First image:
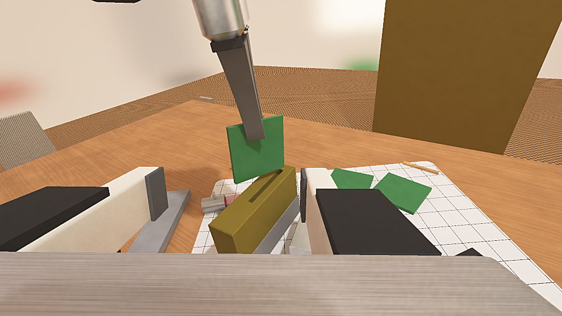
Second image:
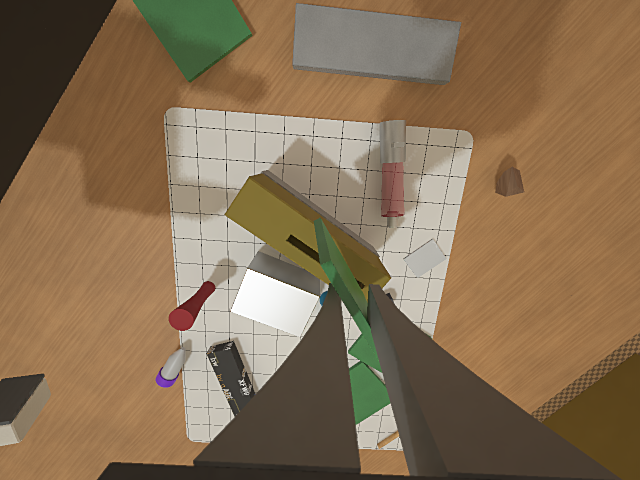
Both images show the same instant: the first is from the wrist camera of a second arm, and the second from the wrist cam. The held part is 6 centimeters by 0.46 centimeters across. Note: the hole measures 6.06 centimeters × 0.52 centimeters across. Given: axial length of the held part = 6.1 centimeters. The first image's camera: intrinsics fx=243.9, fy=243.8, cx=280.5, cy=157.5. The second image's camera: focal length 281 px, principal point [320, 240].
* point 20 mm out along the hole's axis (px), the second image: [327, 275]

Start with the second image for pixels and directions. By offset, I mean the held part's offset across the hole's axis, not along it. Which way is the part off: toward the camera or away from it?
Toward the camera, 4.4 mm.

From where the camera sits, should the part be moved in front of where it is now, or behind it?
behind
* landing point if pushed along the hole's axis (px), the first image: [261, 180]
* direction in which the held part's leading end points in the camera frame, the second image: [-0.06, -0.34, 0.94]
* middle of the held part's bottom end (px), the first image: [260, 174]

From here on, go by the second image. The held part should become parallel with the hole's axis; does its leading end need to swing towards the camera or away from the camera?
away

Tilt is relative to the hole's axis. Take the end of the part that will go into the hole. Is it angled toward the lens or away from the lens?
Toward the lens
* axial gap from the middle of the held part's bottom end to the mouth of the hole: 8.2 mm

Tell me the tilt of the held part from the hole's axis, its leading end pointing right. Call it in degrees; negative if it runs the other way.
-2

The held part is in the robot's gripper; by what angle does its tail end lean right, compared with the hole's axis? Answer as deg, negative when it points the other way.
2

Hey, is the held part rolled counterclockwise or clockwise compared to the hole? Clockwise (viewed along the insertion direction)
clockwise

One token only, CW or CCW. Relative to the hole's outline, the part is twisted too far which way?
CW
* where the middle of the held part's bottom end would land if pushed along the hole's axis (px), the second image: [339, 255]
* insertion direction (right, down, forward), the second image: [-0.01, -0.27, 0.96]
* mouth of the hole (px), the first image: [267, 184]

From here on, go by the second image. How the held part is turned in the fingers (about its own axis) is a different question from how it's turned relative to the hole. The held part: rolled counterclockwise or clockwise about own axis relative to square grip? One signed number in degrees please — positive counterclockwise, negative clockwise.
30
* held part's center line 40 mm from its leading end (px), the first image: [257, 140]
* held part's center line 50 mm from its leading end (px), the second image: [354, 304]
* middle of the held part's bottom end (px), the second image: [340, 259]
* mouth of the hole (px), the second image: [326, 263]
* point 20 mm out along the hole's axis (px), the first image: [264, 168]

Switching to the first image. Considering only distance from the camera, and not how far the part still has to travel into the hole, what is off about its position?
It is too far from the camera
